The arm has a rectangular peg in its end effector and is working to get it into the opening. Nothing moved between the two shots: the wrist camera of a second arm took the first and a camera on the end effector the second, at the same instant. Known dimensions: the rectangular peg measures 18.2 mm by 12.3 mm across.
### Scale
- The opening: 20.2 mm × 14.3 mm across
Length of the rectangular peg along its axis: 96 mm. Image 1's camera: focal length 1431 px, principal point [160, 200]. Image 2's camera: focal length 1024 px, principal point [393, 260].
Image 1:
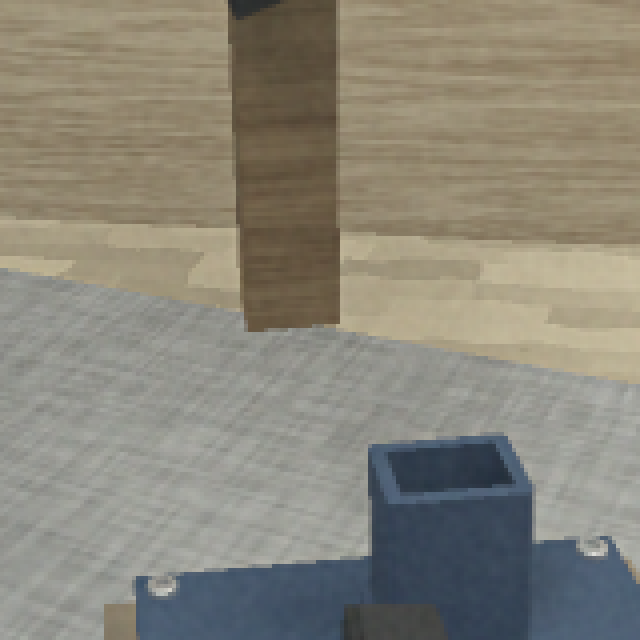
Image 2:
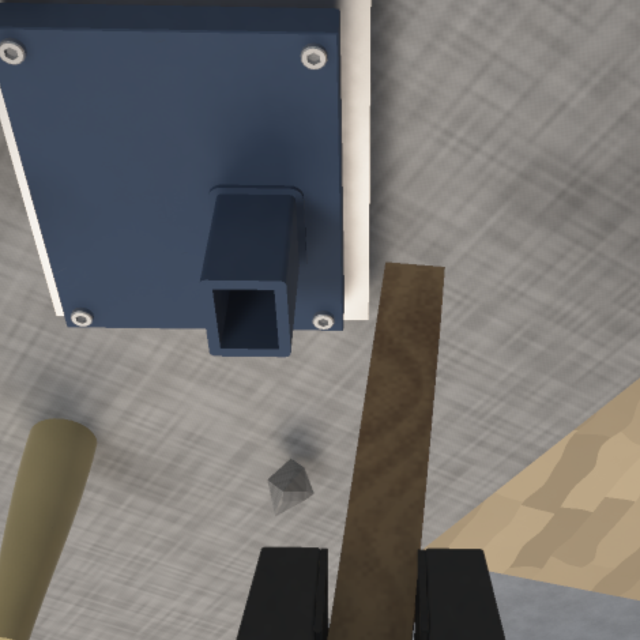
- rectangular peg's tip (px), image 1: [289, 312]
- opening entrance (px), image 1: [448, 467]
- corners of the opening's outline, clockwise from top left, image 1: [384, 451], [494, 442], [516, 484], [401, 494]
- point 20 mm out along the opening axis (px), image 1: [449, 368]
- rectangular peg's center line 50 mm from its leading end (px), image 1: [282, 80]
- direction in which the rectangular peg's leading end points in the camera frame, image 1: [0.06, 0.89, 0.46]
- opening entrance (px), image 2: [246, 320]
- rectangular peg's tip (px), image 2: [413, 295]
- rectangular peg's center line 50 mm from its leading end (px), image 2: [390, 493]
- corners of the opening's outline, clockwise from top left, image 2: [212, 289], [274, 289], [279, 349], [220, 348]
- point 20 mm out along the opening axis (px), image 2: [237, 384]
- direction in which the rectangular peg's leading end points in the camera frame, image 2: [0.10, -0.67, 0.73]
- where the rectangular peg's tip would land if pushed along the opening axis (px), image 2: [412, 250]
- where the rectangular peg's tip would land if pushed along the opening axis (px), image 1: [291, 375]
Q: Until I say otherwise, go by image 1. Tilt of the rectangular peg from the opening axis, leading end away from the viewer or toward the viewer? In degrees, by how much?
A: away, 6°
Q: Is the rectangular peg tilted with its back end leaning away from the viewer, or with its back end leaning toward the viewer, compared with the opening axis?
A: toward
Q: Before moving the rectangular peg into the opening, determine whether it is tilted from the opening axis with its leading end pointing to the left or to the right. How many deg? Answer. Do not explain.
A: left, 1°
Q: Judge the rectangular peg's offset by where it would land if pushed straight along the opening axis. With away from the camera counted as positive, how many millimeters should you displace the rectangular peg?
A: -34.0 mm
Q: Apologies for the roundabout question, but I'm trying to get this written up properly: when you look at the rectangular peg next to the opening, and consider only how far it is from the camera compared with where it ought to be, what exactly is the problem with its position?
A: It's too far from the camera
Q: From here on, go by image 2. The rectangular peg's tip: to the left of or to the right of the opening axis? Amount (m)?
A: right, 0.0369 m
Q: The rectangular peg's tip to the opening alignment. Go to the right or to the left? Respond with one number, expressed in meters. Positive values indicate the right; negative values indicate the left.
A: -0.0369
